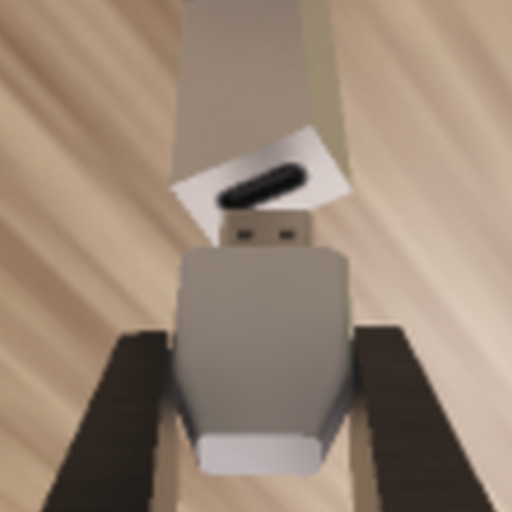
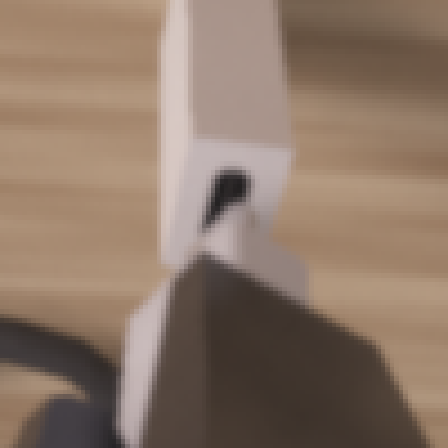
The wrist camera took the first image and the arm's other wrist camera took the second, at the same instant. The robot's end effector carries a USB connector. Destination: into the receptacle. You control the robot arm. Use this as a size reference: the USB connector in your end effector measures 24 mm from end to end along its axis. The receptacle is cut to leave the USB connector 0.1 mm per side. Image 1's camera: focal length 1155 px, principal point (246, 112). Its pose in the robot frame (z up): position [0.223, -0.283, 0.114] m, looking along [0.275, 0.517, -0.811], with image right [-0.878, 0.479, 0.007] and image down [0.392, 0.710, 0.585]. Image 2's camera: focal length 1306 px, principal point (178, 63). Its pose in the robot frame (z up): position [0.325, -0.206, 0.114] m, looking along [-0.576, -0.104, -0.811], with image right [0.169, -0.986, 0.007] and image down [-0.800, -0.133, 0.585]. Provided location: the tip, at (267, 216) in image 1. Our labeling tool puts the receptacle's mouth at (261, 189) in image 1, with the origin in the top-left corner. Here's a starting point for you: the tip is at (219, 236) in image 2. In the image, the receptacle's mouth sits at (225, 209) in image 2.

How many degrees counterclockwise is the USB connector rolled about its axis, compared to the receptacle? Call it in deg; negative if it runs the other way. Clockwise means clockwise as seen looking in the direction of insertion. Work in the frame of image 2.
-27
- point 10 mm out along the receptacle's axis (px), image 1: (263, 265)
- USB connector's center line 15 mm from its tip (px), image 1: (262, 354)
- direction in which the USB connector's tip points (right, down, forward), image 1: [0.04, -0.66, 0.75]
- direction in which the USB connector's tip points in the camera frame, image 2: [0.04, -0.51, 0.86]
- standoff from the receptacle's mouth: 3.2 mm
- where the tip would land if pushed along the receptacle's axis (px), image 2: (217, 209)
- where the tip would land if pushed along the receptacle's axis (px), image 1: (266, 193)
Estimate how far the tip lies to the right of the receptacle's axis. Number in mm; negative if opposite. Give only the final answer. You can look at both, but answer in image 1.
+0.4
